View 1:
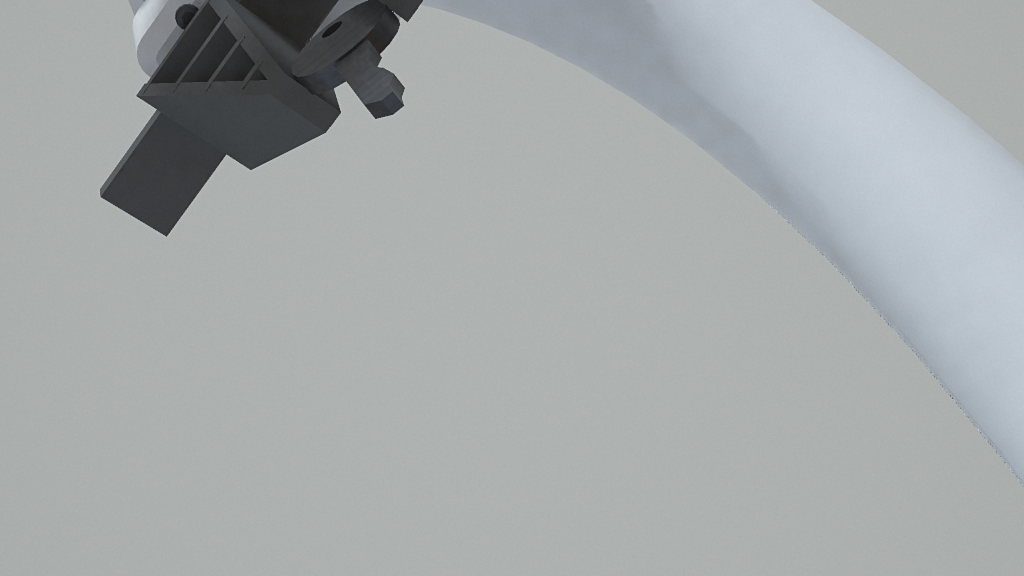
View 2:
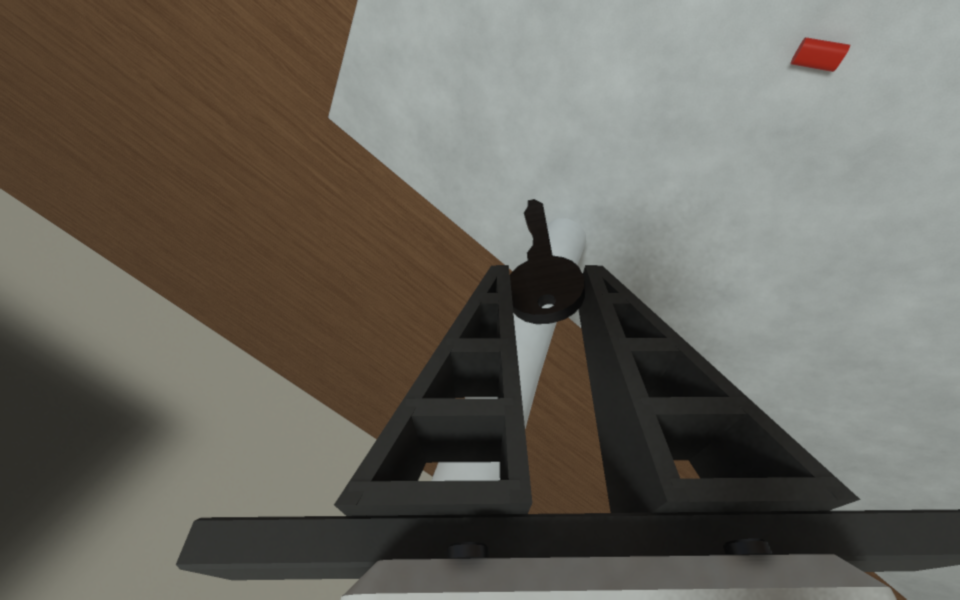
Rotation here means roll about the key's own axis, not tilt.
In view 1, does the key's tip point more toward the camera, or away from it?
toward

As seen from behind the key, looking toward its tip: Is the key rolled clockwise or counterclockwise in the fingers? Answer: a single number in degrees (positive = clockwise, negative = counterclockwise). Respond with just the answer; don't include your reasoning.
-15

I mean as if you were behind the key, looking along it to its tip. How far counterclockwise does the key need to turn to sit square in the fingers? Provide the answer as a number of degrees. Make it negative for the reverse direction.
-15

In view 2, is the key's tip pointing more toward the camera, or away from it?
away
